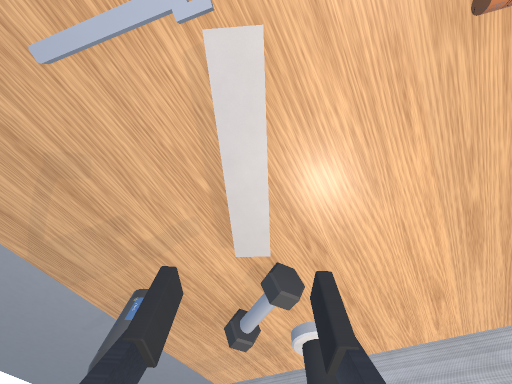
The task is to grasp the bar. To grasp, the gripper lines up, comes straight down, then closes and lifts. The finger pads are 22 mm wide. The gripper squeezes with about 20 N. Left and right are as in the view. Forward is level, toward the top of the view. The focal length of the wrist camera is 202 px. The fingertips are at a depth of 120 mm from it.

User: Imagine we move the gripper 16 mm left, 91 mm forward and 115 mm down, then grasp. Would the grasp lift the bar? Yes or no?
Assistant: Yes

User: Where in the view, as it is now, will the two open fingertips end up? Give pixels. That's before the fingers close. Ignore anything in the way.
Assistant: [190, 98] and [279, 99]

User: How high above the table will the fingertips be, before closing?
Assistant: 14 mm

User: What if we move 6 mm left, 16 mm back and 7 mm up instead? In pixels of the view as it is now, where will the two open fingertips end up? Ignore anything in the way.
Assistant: [171, 307] and [301, 312]

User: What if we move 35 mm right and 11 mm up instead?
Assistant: [237, 299] and [382, 304]
